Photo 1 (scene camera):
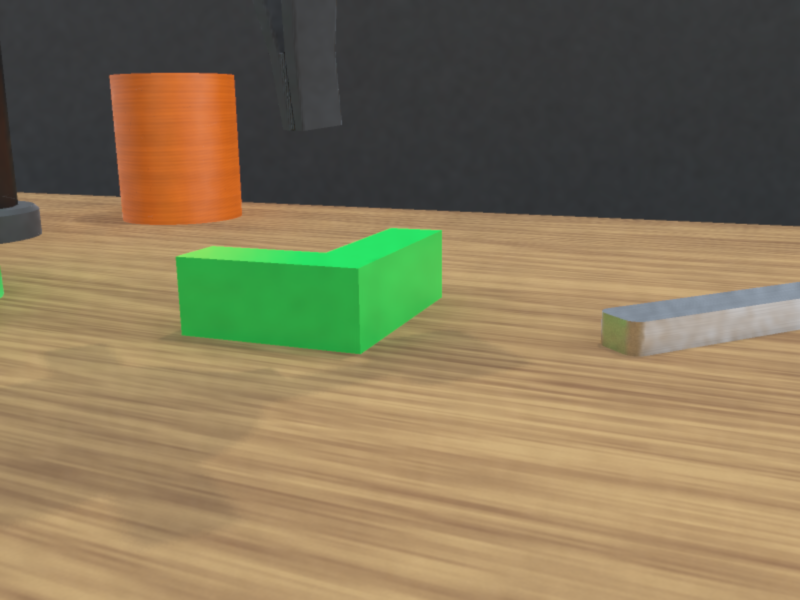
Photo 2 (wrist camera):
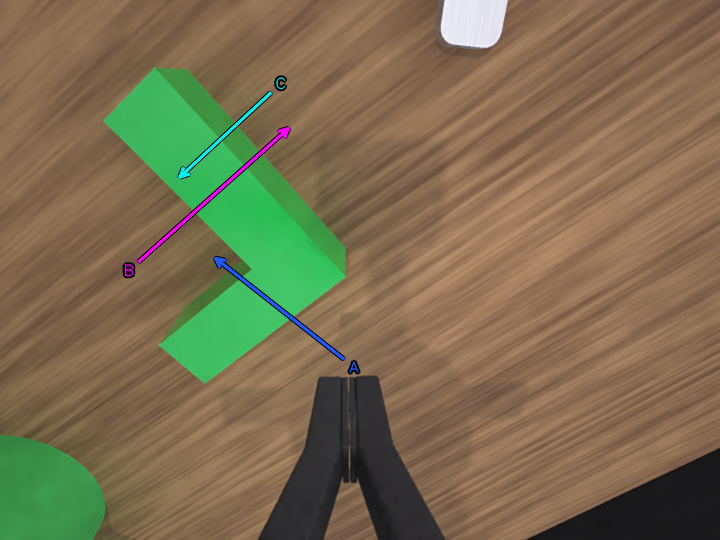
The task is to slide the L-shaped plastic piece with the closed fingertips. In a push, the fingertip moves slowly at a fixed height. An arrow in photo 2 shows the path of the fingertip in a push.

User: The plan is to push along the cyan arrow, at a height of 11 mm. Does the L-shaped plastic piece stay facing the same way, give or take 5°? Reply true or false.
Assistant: false
